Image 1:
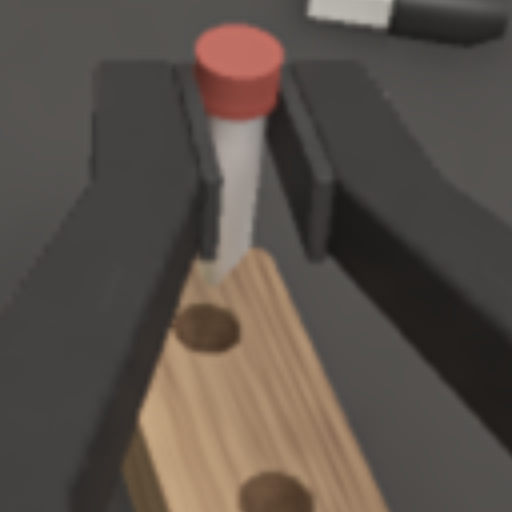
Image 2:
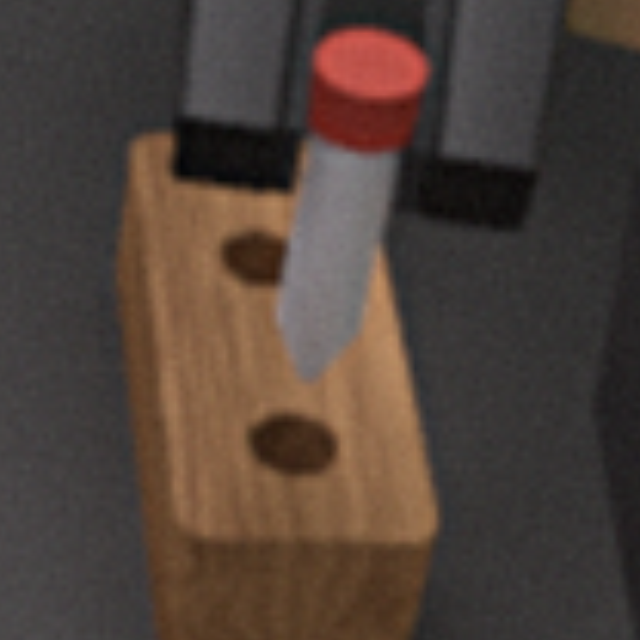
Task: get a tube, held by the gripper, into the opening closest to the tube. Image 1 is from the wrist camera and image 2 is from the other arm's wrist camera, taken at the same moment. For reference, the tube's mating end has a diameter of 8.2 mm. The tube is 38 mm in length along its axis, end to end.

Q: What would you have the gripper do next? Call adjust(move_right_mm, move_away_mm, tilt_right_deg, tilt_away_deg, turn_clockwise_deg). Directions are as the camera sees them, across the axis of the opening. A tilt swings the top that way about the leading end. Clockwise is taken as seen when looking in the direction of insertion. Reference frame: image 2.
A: adjust(0.0, 0.0, 0, 0, 0)
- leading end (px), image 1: (212, 280)
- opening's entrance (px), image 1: (206, 327)
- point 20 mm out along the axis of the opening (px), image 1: (219, 220)
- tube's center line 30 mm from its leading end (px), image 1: (232, 104)
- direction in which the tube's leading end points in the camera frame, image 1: [0.00, 0.77, 0.64]
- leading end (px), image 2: (307, 375)
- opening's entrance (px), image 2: (294, 442)
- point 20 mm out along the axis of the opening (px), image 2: (324, 292)
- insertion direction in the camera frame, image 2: [-0.08, 0.72, 0.69]
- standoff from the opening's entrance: 9.2 mm
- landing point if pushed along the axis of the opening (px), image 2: (294, 442)
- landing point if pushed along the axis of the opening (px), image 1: (206, 327)
